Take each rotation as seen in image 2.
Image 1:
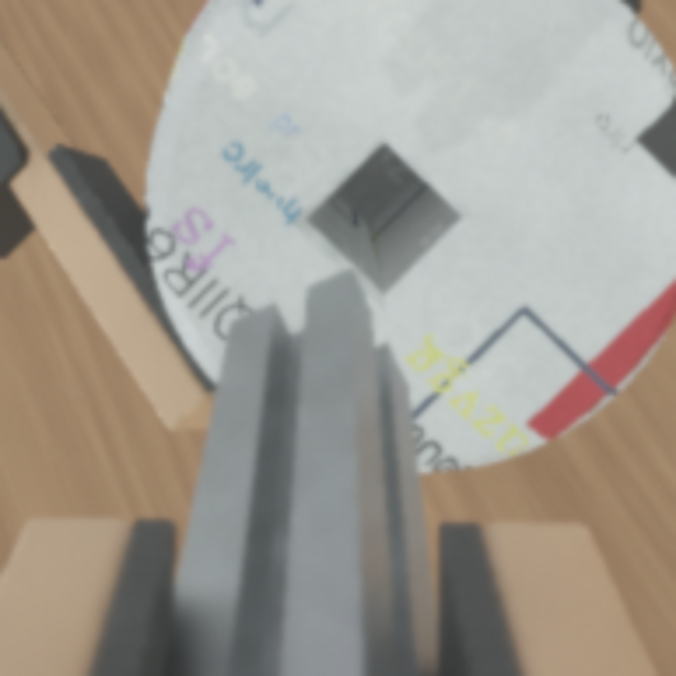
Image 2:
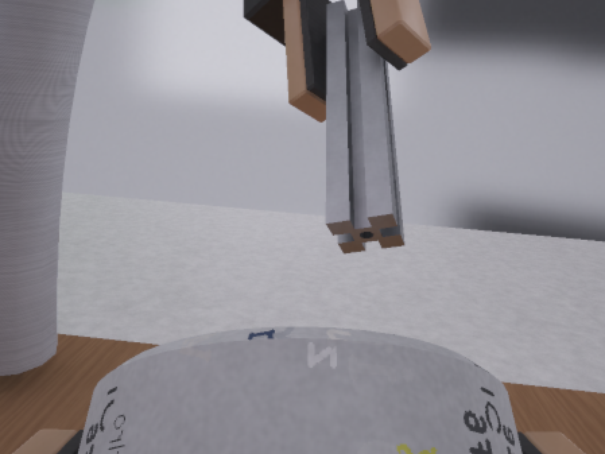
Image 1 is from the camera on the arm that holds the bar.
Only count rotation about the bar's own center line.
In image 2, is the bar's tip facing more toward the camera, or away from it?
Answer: Toward
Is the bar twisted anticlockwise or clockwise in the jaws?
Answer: Clockwise
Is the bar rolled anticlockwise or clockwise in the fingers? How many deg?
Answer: Clockwise, 25.8°
